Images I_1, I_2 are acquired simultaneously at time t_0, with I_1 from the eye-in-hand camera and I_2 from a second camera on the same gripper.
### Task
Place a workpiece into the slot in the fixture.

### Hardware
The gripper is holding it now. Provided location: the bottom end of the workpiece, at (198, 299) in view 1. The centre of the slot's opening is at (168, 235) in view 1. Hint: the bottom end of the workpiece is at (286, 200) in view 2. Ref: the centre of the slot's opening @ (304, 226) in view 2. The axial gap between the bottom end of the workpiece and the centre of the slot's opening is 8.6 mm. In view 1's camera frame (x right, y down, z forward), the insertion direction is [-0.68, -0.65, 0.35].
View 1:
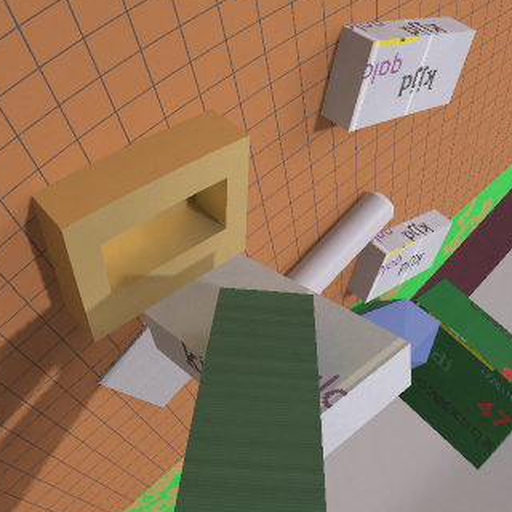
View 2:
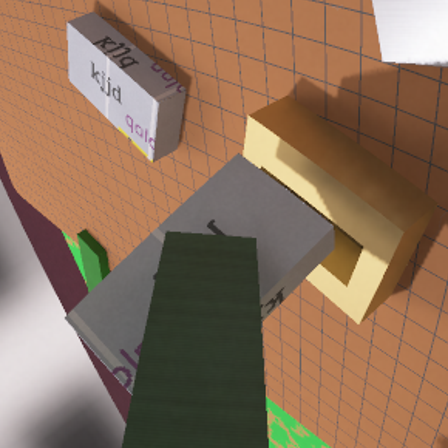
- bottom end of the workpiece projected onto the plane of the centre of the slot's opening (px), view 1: (175, 277)
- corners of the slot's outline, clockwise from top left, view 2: (261, 165), (363, 246), (347, 287), (254, 209)
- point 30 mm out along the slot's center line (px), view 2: (209, 294)
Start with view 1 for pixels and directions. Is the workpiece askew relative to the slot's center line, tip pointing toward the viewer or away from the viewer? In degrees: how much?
away, 17.7°
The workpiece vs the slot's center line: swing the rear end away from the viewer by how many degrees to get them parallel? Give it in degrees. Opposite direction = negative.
17.7
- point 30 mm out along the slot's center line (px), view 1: (261, 322)
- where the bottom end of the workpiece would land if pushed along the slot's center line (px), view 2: (313, 182)
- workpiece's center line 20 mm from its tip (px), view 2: (218, 265)
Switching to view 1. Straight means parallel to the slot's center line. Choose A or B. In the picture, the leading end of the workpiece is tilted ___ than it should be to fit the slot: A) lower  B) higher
A
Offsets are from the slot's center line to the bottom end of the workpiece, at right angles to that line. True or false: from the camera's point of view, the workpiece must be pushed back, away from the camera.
False
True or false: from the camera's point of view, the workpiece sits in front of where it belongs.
False
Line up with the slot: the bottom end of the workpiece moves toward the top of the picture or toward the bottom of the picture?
up
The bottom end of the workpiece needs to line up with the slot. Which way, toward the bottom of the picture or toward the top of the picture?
up
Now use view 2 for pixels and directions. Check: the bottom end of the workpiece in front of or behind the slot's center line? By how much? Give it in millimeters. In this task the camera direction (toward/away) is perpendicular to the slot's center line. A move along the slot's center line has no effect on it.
in front, 12 mm
